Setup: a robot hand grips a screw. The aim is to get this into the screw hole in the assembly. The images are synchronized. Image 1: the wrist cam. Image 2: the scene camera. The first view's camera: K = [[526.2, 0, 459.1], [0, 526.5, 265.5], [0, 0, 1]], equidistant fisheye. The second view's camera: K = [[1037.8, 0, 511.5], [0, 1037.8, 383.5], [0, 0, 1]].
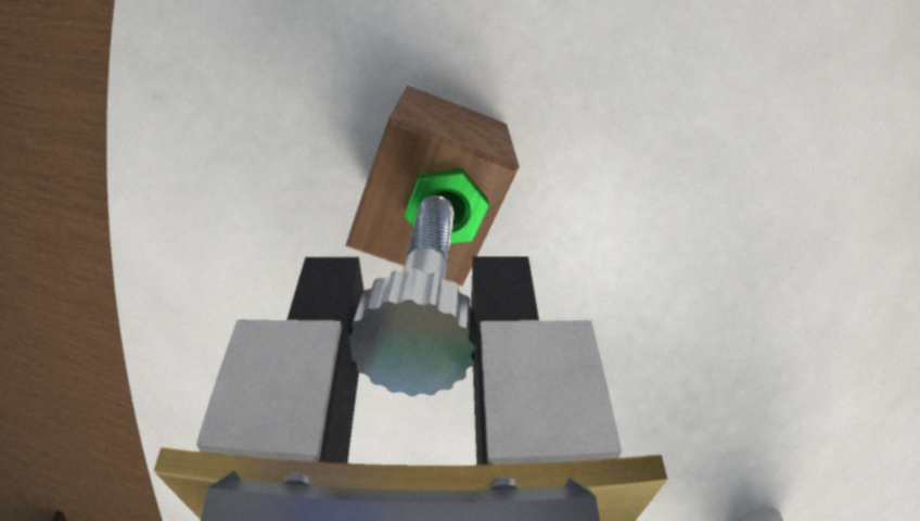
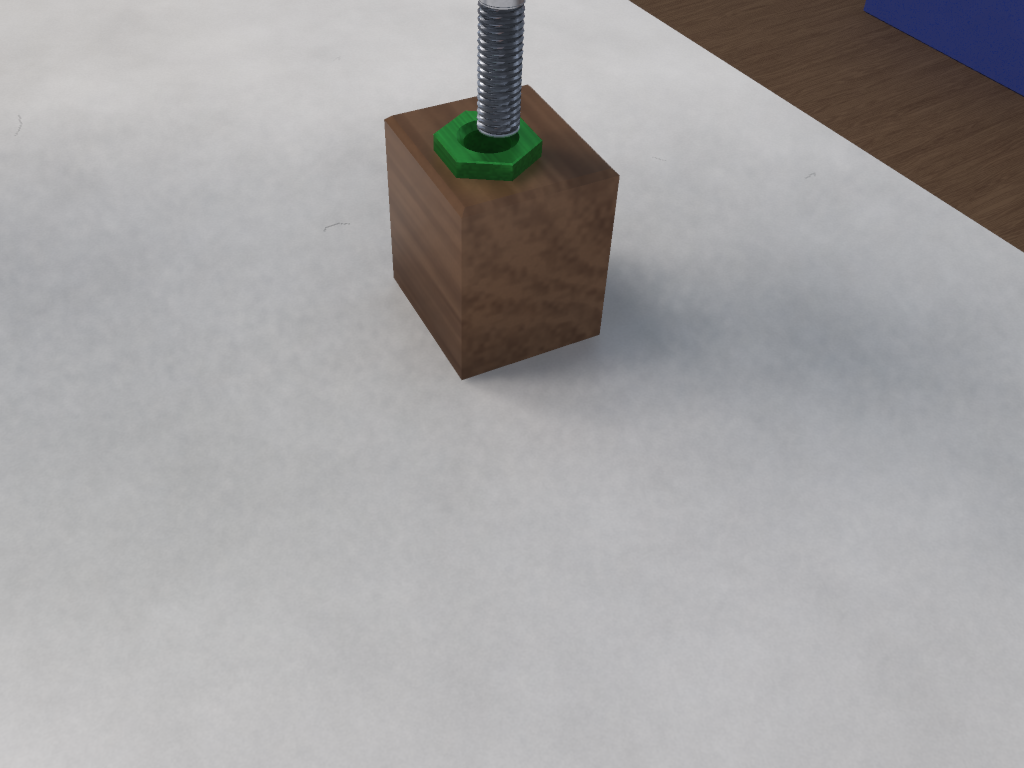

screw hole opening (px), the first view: [446, 211]
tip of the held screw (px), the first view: [436, 210]
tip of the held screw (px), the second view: [498, 128]
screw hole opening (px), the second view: [487, 136]
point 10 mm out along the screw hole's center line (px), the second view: [488, 102]
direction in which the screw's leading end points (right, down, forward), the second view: [-0.03, 0.74, 0.67]
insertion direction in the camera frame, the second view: [-0.03, 0.71, 0.71]
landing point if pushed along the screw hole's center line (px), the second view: [498, 132]
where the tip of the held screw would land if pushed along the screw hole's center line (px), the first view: [436, 209]
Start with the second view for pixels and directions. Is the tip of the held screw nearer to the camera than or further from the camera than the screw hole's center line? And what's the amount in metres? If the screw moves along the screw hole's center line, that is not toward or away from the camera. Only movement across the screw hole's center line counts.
0.0021 m further
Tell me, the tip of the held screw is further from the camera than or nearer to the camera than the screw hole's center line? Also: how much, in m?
0.0021 m further
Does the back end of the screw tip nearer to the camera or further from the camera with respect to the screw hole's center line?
further
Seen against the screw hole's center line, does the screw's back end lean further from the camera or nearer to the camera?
further
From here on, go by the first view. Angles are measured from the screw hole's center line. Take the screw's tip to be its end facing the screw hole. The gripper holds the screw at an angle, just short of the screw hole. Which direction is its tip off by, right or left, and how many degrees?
Right, 1.8 degrees
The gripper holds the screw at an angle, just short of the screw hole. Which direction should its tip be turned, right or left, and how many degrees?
Left, 1.8 degrees
